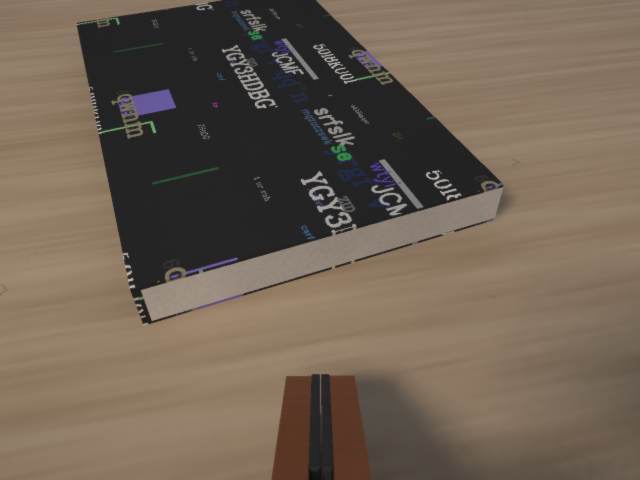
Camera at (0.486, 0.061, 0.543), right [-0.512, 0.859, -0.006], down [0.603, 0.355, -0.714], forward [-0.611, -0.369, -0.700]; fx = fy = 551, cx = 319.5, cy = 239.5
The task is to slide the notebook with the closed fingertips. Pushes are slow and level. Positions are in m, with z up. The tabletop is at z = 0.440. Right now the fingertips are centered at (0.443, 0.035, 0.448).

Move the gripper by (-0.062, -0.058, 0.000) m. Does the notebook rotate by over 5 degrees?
No
